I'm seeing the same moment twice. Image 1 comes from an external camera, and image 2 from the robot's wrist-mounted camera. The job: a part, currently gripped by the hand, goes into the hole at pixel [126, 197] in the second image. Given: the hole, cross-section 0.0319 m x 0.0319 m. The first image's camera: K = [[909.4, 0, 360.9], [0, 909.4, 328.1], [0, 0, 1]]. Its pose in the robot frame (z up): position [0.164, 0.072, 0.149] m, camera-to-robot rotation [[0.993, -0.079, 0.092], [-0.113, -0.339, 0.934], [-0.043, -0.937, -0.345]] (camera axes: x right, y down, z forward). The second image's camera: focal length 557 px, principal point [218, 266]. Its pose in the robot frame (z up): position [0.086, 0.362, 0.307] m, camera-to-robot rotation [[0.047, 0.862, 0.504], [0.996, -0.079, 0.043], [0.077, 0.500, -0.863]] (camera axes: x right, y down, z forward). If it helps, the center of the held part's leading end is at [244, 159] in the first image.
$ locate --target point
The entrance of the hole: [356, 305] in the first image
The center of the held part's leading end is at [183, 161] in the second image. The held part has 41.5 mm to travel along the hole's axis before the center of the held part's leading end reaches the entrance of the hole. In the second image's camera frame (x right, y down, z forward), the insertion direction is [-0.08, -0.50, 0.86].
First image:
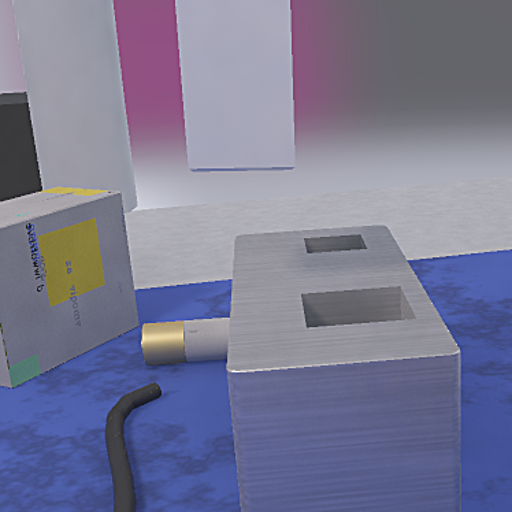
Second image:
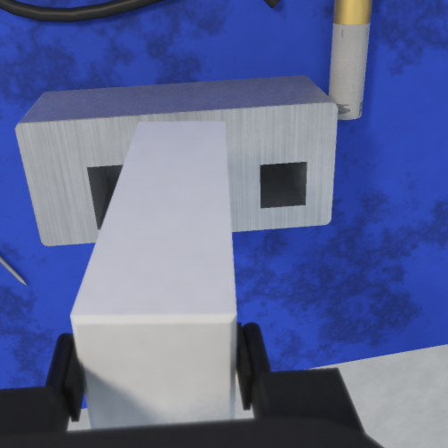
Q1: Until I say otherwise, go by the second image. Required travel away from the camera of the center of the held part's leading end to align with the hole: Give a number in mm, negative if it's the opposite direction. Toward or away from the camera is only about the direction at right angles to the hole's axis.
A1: 35

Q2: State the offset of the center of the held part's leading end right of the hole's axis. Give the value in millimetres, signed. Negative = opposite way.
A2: 23

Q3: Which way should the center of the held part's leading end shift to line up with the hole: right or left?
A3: Left

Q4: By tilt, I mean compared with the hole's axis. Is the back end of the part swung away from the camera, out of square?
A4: Yes

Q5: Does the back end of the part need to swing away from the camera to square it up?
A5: No

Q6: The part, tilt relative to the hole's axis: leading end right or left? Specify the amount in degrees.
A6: 4° right

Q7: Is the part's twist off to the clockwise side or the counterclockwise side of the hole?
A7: clockwise

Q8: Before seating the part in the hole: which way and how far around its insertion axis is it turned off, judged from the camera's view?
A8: clockwise 2°
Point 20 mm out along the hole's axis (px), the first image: [353, 241]
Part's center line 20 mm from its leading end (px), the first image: [241, 94]
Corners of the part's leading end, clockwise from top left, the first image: [201, 149], [291, 148], [291, 169], [193, 171]
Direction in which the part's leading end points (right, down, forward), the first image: [0.00, 0.91, 0.41]
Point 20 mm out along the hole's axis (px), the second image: [123, 214]
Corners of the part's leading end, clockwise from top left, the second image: [142, 123], [221, 123], [221, 195], [148, 196]
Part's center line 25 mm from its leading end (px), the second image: [180, 188]
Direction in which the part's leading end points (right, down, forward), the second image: [-0.01, -0.53, 0.85]
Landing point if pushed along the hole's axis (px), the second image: [181, 129]
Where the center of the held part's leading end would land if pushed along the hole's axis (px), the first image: [255, 285]
